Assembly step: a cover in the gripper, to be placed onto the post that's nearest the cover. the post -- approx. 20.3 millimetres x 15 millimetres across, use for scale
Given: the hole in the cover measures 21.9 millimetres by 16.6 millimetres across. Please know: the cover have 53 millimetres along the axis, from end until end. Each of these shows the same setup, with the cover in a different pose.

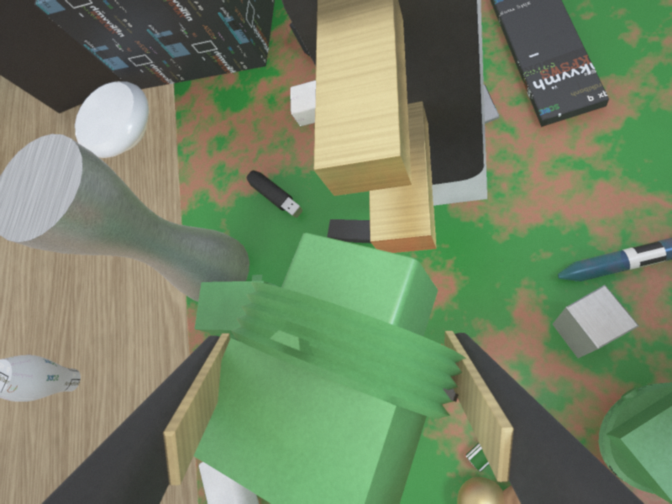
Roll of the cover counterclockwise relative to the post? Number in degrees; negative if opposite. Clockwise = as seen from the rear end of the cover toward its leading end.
5.0
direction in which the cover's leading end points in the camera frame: [0.35, -0.91, 0.22]

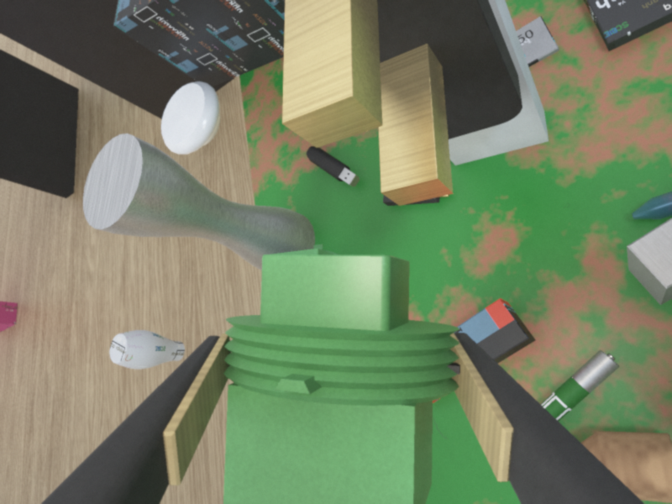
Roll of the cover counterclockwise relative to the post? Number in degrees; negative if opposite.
-13.7
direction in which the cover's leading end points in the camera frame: [0.03, -1.00, 0.06]

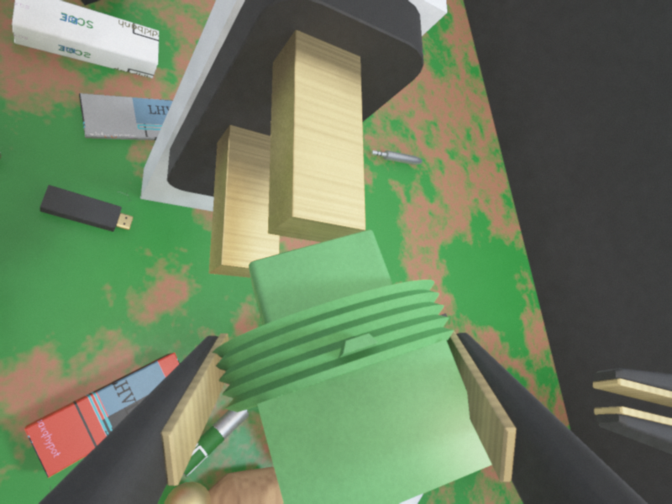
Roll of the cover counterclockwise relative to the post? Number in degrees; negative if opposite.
23.2
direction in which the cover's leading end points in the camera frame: [-0.32, -0.91, 0.28]

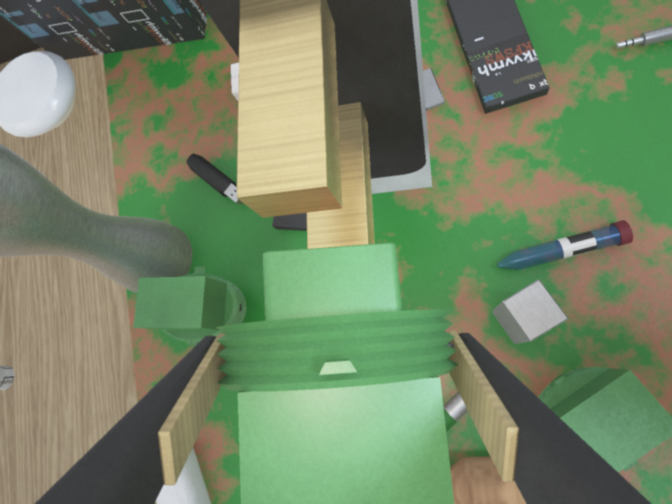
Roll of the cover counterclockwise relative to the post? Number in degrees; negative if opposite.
-13.2
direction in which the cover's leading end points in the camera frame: [-0.07, -0.98, 0.19]
